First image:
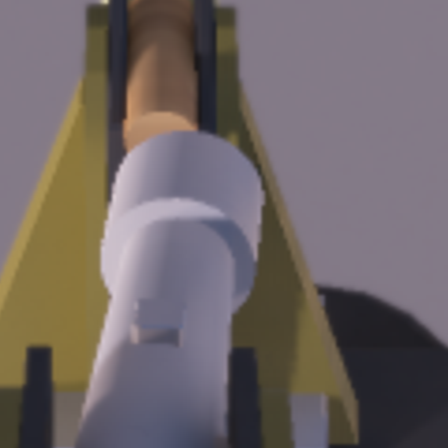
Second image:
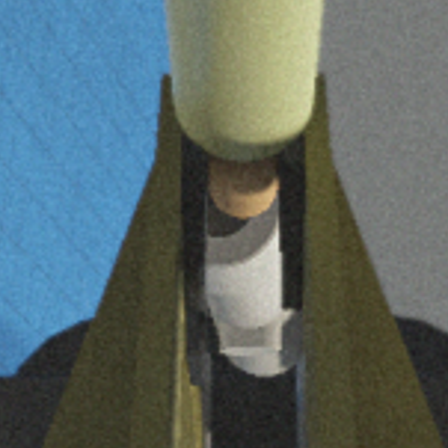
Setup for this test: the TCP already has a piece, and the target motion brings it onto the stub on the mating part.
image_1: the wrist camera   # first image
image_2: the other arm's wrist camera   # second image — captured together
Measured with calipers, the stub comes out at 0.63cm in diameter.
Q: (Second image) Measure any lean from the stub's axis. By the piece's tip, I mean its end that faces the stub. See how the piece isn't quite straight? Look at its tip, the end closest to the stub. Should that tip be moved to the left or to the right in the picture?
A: Right
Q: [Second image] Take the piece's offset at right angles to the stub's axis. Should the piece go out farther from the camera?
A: No
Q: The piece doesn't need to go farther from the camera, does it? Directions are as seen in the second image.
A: No, it doesn't.
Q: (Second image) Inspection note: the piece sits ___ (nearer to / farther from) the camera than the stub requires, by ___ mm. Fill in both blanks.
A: Farther from, 1 mm
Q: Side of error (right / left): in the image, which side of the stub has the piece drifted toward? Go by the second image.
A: Left
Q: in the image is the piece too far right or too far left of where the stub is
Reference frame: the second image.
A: too far left
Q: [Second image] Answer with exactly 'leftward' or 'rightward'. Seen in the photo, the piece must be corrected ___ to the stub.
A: rightward
